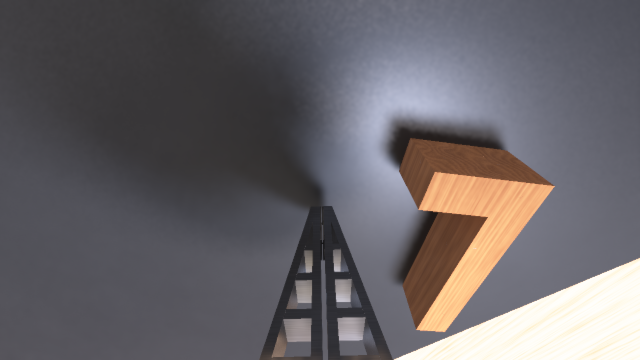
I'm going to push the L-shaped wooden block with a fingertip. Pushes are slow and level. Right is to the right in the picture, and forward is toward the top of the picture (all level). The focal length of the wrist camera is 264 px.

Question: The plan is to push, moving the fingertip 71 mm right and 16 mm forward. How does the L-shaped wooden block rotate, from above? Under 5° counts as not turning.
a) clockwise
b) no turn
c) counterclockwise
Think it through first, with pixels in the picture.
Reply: The push goes from (321, 216) to (493, 185).
In the picture, it goes mostly right.
The center of mass is at (454, 236). Projected to the push's height, it's at (450, 228).
The push's line passes above the center of mass.
Pushing right, above the center of mass, turns it clockwise.
Answer: a
